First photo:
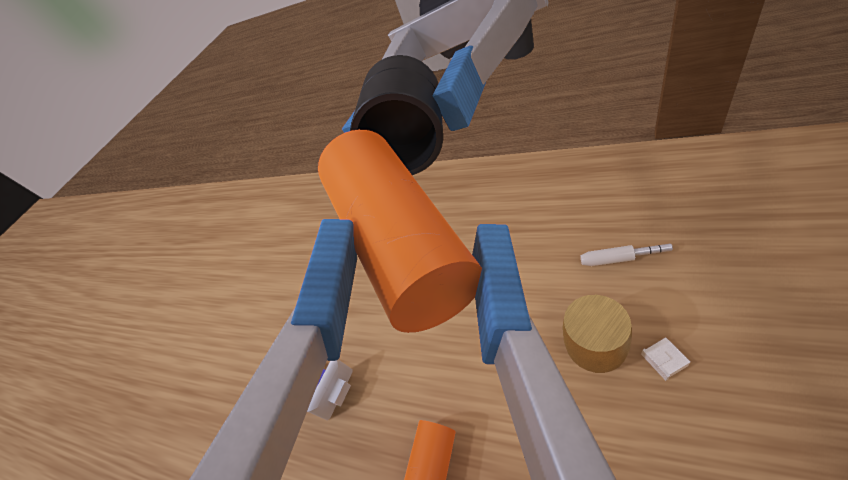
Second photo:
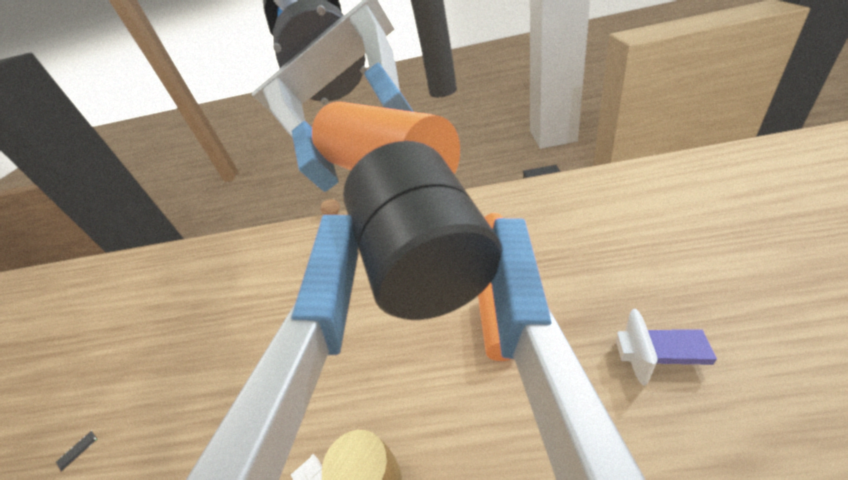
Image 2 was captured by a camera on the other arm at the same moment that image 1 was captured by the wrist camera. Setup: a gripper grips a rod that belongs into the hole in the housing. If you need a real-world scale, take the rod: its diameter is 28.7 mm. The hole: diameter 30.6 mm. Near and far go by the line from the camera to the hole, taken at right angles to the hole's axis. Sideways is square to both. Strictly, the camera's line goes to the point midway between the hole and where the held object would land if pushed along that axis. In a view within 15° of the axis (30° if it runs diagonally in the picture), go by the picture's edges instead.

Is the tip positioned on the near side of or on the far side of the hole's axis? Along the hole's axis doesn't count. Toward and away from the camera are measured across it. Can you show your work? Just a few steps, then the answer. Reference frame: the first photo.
The first photo: tip at [356, 164], hole at [396, 138]
The second photo: tip at [431, 157], hole at [397, 189]
Let g be the gap along the axis, d the offset away from the first photo's camera, and s the offset to the right in the first photo
s ≈ -13.4 mm
In the first photo it looks 11.4 mm out along the axis: 0.49 g + 0.87 d + 0.08 s = 11.4
In the second photo it looks 4.8 mm out along the axis: 0.64 g - 0.7 d - 0.31 s = 4.8
Solving: g = 10.3 mm, d = 8.5 mm
=> Far side

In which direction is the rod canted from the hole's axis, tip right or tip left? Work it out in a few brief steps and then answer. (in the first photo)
Tip at [356, 164]
50 mm back along its center line: [412, 256]
If it were straight, that would be at [332, 262]
The difference has a component of 78.4 px right
At about 3.49 px/mm, that's 78.4 / 3.49 = 22.5 mm
Its tail end leans asin(22.5 / 50) = 27° that way, so its tip points left
=> Left

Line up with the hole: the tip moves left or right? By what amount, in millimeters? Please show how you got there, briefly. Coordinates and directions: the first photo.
Tip at [356, 164], hole at [396, 138]
Gap along the axis ≈ 10.4 mm
Pushed straight in, it lands at [359, 150]
Its miss has a component of 34.6 px left
Scale that way ≈ 2.59 px/mm
Offset = 34.6 / 2.59 = 13.4 mm
=> Right, 13.4 mm

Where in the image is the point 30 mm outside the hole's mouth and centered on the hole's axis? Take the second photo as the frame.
[375, 144]

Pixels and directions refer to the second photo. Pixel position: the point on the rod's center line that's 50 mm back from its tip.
[358, 138]

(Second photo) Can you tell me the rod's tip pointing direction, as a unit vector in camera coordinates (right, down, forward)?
[0.64, 0.33, -0.70]

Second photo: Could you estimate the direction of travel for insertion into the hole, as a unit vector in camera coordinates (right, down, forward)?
[0.33, 0.67, -0.66]

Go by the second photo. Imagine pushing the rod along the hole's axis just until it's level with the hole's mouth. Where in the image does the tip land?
[442, 174]

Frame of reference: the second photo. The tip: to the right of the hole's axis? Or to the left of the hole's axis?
Right

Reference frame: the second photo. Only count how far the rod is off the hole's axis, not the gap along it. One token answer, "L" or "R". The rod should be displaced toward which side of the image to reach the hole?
L
